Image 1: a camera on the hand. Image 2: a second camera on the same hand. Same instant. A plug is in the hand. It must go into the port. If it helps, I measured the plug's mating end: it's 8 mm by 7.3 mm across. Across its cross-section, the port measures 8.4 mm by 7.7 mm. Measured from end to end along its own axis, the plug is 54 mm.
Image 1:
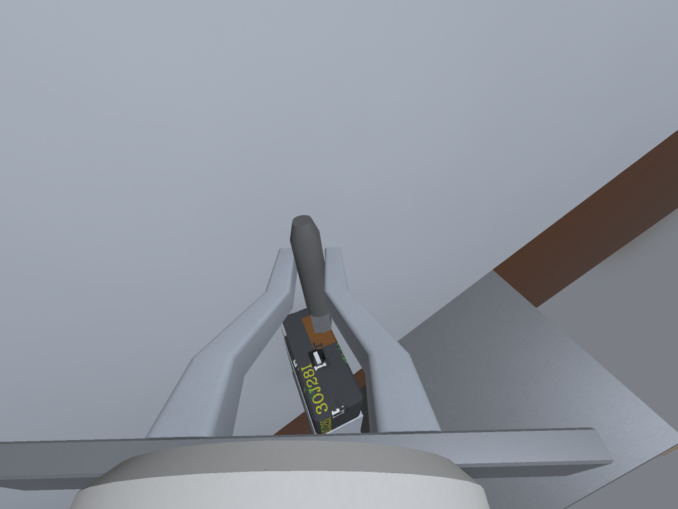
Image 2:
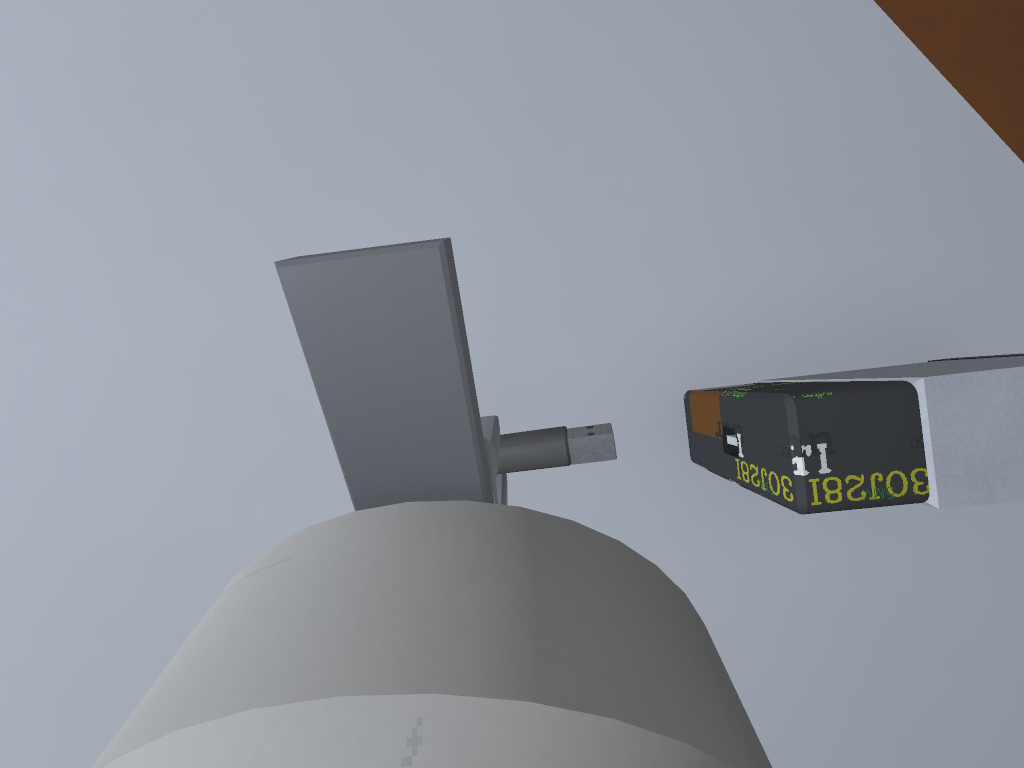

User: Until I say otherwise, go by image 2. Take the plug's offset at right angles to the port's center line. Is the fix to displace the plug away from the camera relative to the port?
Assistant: Yes
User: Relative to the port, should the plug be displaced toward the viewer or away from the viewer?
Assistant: Away from the viewer
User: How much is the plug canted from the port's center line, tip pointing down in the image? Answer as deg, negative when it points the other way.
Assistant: -1
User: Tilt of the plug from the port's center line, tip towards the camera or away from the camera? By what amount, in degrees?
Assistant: towards, 8°
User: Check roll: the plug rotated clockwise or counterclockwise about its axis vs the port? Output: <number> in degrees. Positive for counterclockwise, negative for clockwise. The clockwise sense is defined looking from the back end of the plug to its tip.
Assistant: -23
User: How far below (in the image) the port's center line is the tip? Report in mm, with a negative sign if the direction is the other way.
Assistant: -3.7
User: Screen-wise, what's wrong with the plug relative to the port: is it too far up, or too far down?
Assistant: It's too far up on the screen.
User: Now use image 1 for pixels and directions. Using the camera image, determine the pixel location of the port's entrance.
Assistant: [317, 356]
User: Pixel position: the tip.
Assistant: [323, 325]
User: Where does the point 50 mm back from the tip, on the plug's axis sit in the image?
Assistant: [303, 230]
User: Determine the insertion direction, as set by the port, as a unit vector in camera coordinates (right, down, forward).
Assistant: [0.00, 0.71, 0.70]
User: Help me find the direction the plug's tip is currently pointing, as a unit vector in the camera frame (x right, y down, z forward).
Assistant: [0.09, 0.78, 0.62]
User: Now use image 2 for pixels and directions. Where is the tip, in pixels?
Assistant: [613, 439]
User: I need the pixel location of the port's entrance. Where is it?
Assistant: [729, 441]
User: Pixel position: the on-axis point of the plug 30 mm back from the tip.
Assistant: [505, 453]
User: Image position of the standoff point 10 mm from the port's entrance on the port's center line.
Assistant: [692, 445]
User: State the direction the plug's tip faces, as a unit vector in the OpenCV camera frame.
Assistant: [0.97, -0.15, -0.17]
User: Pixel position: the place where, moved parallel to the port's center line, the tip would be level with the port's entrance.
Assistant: [731, 427]
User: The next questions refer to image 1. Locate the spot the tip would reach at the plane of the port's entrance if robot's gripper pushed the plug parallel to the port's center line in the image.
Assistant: [325, 357]
